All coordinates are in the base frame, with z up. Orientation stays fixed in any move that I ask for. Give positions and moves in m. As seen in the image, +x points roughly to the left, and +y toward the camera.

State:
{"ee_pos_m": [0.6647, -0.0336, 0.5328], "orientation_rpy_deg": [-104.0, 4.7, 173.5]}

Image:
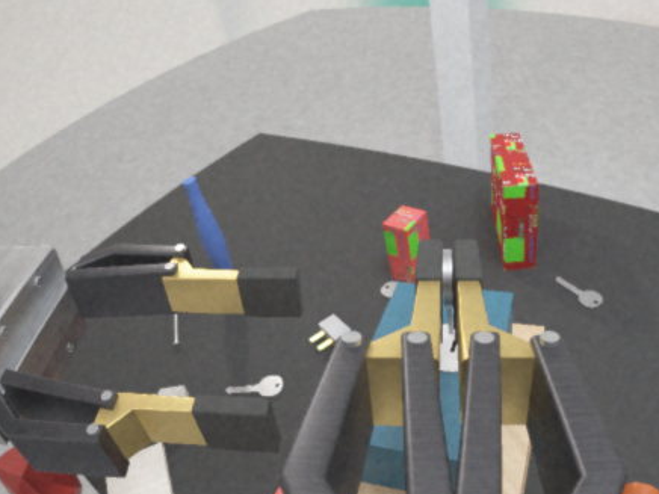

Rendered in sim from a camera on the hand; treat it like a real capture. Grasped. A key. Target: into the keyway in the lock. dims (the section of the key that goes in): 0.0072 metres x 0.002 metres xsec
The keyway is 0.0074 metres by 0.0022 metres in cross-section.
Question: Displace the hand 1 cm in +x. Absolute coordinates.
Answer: [0.6747, -0.0336, 0.5328]
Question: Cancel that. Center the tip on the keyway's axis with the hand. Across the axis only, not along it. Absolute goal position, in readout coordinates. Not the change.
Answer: [0.6641, -0.0364, 0.5328]
